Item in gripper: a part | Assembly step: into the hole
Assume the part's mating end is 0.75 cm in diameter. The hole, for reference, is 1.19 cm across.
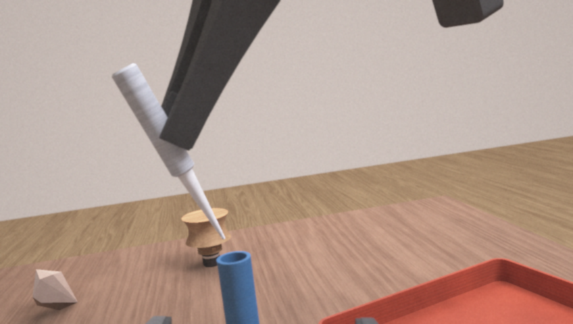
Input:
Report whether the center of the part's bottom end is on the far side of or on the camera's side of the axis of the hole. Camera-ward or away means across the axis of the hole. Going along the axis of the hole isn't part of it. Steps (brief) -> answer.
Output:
Bottom at [223, 238], hole at [233, 257]
Gap along the axis ≈ 2.4 mm
Pushed straight in, it lands at [224, 243]
Its miss has a component of 15.4 px away from the camera
Scale that way ≈ 0.73 px/mm
Offset = 15.4 / 0.73 = 21.1 mm
Answer: Far side
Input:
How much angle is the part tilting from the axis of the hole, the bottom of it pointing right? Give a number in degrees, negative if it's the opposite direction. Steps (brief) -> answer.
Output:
Bottom at [223, 238]
50 mm back along its center line: [171, 150]
If it were straight, that would be at [209, 136]
The difference has a component of 39.1 px left
At about 2.22 px/mm, that's 39.1 / 2.22 = 17.6 mm
Its rear end leans asin(17.6 / 50) = 21° that way, so its bottom points right
Answer: 21
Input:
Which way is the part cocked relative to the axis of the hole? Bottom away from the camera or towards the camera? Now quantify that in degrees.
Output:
6° away
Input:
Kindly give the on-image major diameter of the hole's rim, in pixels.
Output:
27
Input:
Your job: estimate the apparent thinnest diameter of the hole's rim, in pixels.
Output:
10
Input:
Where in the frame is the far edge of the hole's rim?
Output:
[232, 252]
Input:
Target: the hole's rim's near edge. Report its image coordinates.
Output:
[234, 262]
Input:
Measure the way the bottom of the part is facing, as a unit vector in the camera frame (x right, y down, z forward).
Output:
[0.43, 0.85, 0.32]
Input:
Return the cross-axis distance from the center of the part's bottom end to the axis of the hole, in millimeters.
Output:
21.2
